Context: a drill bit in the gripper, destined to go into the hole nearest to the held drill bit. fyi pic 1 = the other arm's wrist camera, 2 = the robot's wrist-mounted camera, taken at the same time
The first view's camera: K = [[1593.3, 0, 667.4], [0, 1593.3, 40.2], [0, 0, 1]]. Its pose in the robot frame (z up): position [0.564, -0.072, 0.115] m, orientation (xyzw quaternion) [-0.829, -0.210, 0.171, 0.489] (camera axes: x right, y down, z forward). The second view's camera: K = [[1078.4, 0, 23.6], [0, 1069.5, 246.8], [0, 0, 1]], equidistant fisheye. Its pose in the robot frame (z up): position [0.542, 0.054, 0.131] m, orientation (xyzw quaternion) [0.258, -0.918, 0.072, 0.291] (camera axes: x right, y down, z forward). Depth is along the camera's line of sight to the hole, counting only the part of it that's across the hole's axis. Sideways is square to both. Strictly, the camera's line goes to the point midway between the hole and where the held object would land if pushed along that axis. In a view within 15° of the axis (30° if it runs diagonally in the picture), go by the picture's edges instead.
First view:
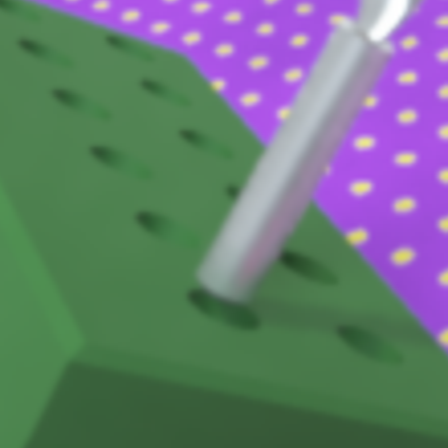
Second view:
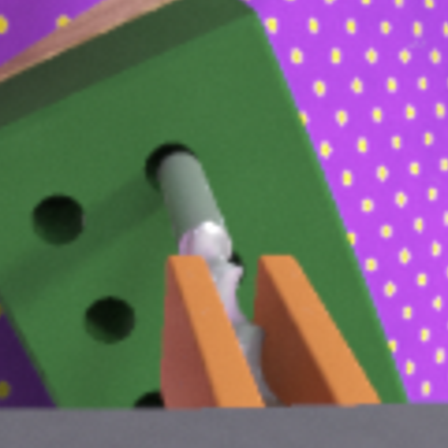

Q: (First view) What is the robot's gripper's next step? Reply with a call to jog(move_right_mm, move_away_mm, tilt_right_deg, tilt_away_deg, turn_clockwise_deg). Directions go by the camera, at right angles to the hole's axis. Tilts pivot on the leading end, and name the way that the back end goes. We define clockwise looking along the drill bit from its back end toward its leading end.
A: jog(0.9, -0.1, -2, 0, 0)
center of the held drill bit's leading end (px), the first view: [221, 291]
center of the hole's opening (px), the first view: [224, 309]
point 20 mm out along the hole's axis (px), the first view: [329, 107]
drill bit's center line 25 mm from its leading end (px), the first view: [363, 43]
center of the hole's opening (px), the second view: [171, 168]
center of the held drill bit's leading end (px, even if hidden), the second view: [180, 173]
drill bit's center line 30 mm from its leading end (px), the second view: [210, 265]
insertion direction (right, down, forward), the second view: [0.00, -0.36, 0.93]
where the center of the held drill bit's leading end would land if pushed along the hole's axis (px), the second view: [178, 170]
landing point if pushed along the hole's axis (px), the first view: [215, 304]
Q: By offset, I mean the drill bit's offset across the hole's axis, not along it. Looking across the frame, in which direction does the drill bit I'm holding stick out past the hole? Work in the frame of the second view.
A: To the right.
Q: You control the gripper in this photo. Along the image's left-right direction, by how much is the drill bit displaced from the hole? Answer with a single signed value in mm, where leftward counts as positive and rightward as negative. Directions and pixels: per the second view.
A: -1 mm
